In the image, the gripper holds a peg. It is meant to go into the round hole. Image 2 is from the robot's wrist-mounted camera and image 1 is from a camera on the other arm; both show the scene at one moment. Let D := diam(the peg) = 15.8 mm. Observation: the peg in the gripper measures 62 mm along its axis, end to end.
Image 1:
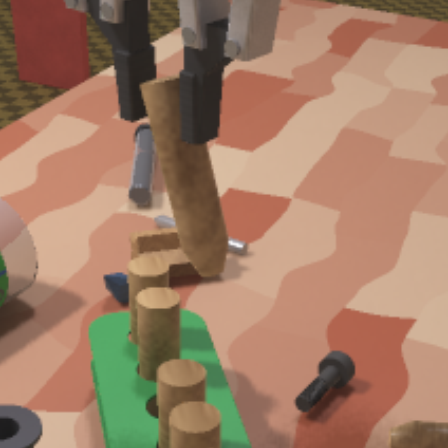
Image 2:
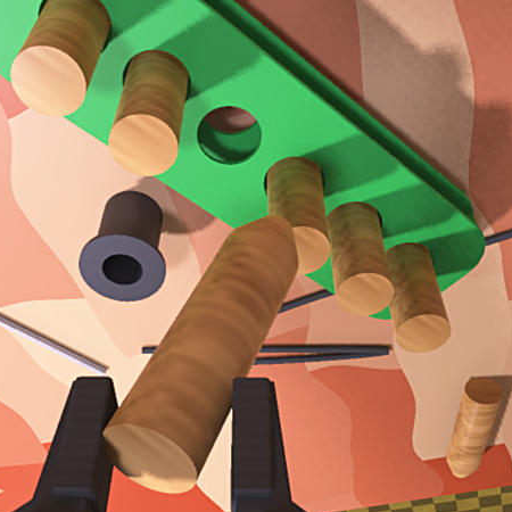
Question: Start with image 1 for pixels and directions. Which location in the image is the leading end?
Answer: (212, 272)
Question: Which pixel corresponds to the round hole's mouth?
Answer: (170, 405)
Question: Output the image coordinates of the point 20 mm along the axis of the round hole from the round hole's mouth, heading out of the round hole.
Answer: (169, 360)
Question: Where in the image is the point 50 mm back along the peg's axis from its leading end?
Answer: (174, 117)
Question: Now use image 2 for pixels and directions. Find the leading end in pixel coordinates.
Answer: (275, 231)
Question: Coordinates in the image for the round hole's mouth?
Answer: (229, 136)
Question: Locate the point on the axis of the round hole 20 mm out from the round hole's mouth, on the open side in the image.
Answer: (227, 176)
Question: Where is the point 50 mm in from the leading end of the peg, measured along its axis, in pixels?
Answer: (179, 404)
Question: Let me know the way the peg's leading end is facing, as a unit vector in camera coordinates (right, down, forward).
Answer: [0.34, -0.65, 0.68]
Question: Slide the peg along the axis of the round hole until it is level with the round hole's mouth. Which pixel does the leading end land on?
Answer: (270, 105)
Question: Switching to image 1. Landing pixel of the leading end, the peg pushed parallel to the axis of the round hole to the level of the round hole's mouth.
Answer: (210, 406)
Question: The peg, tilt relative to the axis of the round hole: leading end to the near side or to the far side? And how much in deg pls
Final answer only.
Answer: near side, 13.6°
